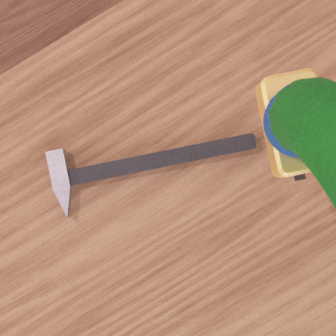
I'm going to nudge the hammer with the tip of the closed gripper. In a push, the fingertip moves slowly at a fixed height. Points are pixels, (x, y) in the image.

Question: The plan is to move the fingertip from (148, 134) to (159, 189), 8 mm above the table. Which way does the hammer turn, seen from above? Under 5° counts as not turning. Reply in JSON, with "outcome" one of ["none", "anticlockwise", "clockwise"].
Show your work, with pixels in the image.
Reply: In the image, it goes mostly down.
The center of mass is at (76, 174).
The push's line passes right of the center of mass.
Pushing down, right of the center of mass, turns it clockwise.
Answer: {"outcome": "clockwise"}
